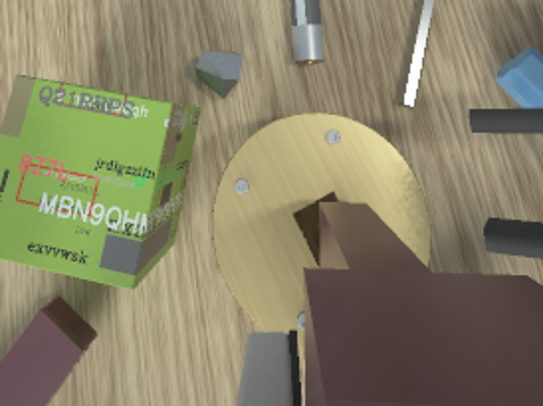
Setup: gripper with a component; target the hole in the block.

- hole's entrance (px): (331, 238)
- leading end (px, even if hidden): (343, 242)
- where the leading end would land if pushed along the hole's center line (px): (339, 234)
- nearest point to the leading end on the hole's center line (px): (335, 246)

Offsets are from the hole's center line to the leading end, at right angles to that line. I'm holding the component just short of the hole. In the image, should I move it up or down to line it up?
down

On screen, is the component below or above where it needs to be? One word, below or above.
above

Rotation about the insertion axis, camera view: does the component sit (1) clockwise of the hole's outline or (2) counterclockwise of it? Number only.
1

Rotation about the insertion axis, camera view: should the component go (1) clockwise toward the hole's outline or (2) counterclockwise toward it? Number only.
2
